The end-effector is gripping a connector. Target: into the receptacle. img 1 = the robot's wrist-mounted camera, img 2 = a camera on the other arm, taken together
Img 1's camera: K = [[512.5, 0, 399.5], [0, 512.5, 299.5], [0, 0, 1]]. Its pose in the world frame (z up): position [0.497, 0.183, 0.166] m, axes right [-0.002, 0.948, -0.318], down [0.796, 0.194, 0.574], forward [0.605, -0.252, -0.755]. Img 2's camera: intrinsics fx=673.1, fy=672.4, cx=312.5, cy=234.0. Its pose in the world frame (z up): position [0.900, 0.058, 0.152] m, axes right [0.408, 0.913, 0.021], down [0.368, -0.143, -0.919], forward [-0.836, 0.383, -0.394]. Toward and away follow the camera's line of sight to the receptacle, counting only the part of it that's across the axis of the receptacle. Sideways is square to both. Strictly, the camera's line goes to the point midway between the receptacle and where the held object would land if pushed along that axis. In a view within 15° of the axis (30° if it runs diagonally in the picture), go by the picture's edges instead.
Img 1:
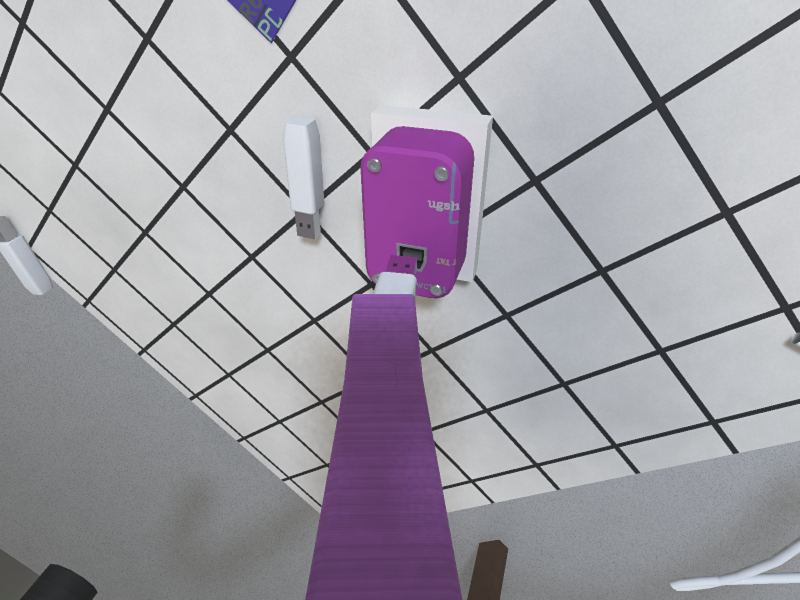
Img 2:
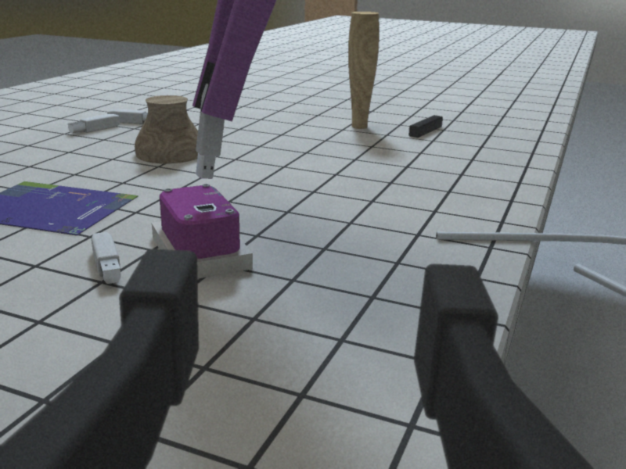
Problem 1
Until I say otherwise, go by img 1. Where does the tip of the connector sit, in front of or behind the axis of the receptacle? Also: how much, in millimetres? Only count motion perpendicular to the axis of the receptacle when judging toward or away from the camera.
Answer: 6.4 mm in front
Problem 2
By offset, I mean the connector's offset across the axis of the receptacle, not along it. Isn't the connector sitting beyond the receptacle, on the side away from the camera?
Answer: No
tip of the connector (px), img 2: [205, 176]
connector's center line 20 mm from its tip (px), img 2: [209, 138]
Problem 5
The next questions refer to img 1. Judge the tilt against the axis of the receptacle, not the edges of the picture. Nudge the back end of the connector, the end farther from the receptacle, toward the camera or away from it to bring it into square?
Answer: Away from it
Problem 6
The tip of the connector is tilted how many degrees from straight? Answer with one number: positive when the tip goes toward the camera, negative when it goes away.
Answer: -6°
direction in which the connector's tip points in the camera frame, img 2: [-0.16, 0.94, 0.29]
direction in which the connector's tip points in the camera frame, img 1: [0.15, -0.57, 0.81]
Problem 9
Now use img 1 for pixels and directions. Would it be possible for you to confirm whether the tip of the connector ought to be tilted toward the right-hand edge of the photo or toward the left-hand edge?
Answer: It ought to be tilted toward the right-hand edge.
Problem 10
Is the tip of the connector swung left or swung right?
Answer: It's swung left.
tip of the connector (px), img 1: [403, 266]
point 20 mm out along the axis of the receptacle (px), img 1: [391, 291]
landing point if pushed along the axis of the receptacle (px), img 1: [417, 242]
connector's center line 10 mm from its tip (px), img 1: [398, 284]
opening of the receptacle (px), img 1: [411, 257]
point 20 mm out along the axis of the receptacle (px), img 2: [204, 170]
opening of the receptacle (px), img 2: [205, 208]
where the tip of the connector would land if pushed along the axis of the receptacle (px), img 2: [206, 203]
